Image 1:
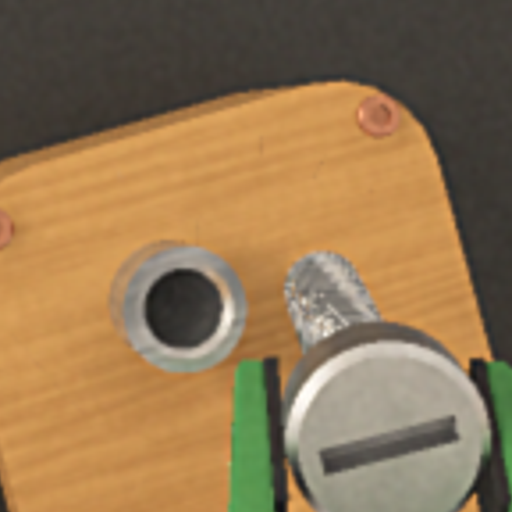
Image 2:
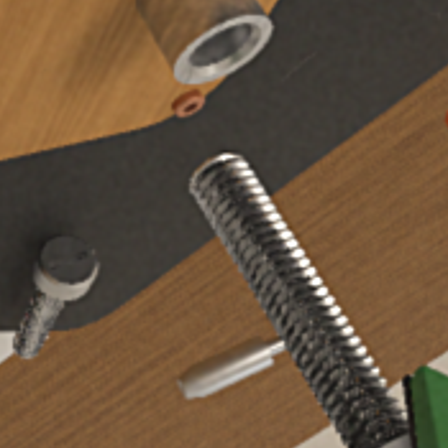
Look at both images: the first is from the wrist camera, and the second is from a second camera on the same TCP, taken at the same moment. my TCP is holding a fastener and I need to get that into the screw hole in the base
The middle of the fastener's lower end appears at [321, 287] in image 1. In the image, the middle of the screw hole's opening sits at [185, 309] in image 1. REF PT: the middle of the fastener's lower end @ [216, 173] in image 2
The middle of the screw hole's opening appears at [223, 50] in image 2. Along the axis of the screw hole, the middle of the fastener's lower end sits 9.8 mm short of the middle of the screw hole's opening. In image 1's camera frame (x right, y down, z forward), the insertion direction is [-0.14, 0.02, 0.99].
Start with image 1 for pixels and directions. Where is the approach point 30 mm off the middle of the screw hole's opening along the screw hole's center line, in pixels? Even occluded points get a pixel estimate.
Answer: [244, 341]
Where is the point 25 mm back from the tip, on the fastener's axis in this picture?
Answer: [349, 351]
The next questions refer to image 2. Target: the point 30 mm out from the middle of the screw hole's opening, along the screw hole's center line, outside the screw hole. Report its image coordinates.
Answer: [344, 256]
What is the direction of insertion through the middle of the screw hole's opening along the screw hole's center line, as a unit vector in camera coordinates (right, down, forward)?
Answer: [-0.45, -0.83, 0.32]
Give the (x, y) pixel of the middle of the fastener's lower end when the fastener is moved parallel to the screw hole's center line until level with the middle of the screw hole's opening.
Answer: [181, 111]
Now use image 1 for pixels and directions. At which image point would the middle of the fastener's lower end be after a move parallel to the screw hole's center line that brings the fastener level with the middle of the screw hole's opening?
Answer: [298, 279]
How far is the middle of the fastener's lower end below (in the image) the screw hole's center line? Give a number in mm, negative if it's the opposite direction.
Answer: -3
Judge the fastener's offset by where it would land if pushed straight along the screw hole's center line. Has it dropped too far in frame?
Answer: No
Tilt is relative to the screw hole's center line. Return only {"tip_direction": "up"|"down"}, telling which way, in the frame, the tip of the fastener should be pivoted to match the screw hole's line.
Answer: {"tip_direction": "down"}
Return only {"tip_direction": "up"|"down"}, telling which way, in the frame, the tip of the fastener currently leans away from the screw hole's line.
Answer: {"tip_direction": "up"}
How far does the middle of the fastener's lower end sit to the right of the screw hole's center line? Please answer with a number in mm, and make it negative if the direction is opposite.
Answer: 12
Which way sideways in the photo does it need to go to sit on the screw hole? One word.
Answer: left
